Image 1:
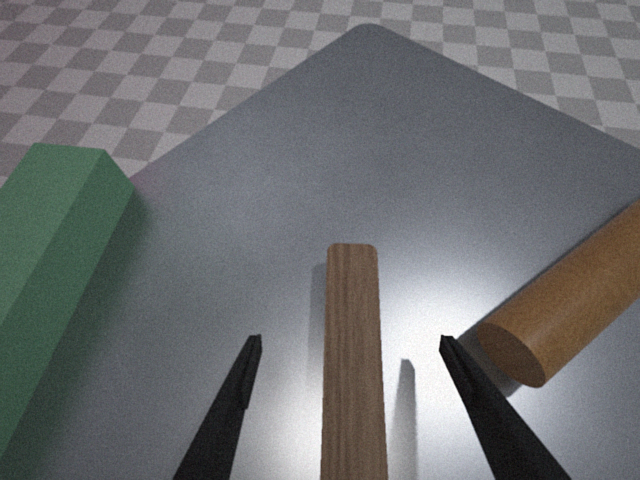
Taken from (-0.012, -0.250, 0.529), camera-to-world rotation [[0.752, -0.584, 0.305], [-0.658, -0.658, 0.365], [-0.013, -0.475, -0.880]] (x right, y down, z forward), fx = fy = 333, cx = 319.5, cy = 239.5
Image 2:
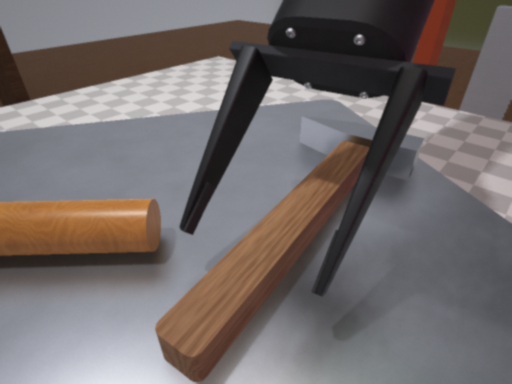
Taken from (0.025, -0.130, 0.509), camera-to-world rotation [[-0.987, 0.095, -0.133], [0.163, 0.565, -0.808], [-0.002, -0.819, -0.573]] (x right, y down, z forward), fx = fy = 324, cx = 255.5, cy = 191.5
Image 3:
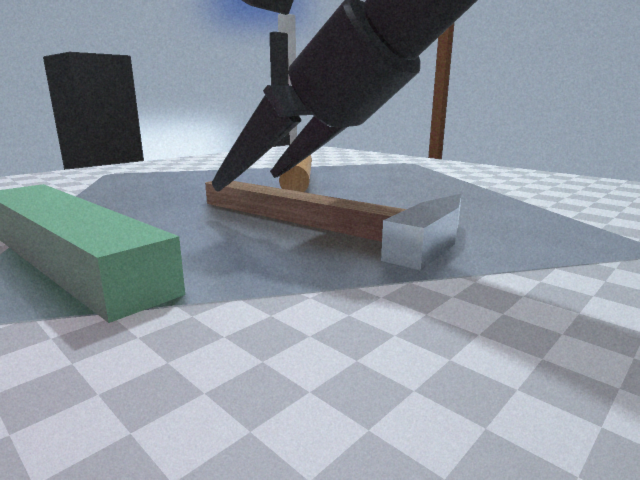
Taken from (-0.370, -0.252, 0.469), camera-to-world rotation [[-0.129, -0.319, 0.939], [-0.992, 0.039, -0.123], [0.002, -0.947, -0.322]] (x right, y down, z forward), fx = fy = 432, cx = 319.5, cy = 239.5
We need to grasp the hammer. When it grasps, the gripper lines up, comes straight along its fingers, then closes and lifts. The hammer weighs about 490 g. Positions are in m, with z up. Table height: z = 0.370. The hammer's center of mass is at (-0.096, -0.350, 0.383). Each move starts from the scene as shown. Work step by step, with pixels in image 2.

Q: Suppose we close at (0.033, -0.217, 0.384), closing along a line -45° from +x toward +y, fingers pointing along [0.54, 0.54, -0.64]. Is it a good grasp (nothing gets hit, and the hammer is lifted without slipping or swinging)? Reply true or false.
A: Open fingertips: (154, 280) and (274, 362)
Their height above the table: 0.014 m
Way in: clear.
The fingers overlap it by 0.014 m from their tips.
Width at the pads: 0.023 m
Once gripped, the pads press on it head-on.
Weight: about 490 g
Center of mass: (359, 152)
That's more twist than the pads can resist.
Answer: false

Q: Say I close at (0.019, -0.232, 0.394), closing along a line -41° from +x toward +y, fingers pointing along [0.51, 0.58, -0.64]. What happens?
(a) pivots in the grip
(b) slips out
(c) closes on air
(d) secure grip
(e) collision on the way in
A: Open fingertips: (179, 242) and (303, 303)
Their height above the table: 0.024 m
Way in: clear.
Between the pads: nothing. They close 0.002 m to the side of it.
Answer: c
